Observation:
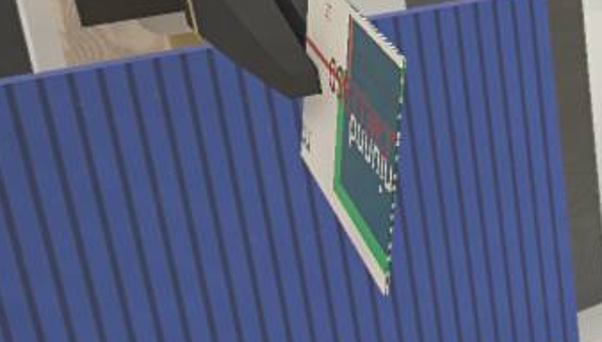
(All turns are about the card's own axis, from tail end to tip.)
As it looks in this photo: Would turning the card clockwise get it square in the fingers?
No
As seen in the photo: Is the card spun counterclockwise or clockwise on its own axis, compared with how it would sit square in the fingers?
Clockwise
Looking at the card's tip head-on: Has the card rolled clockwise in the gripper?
Yes
